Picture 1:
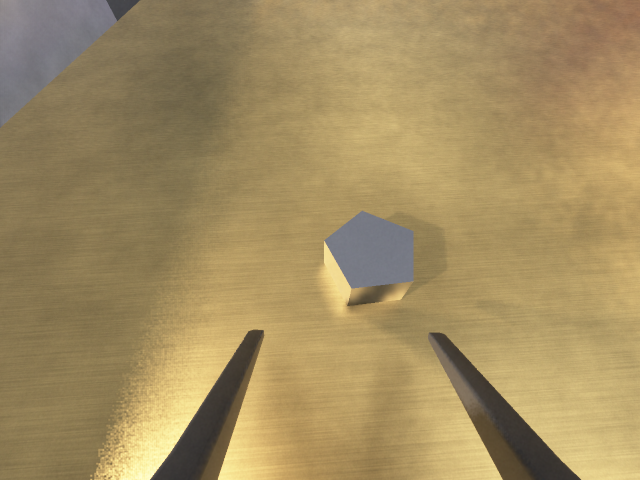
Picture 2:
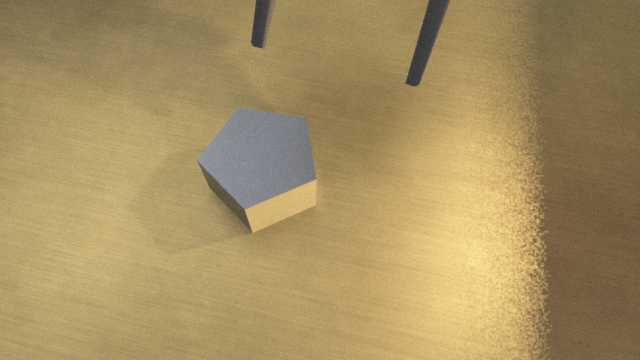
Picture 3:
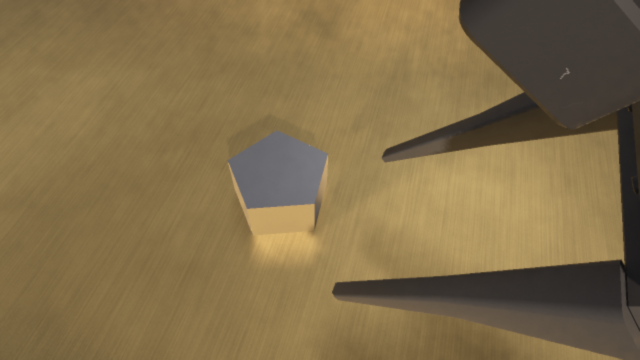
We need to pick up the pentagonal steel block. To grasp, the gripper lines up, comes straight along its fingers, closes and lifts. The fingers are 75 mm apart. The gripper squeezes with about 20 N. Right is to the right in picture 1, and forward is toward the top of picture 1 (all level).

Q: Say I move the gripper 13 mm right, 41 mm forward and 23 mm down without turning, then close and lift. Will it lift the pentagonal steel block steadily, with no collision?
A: Yes

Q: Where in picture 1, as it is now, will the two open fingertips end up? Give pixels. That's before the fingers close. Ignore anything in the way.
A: (299, 274) and (420, 275)

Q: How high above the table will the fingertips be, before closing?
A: 16 mm

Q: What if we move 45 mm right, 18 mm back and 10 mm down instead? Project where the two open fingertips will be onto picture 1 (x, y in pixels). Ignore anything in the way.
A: (363, 380) and (532, 383)

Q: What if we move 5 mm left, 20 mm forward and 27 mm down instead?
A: (268, 309) and (395, 311)

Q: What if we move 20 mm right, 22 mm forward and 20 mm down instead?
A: (310, 302) and (441, 304)

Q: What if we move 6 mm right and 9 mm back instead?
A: (275, 354) and (446, 357)
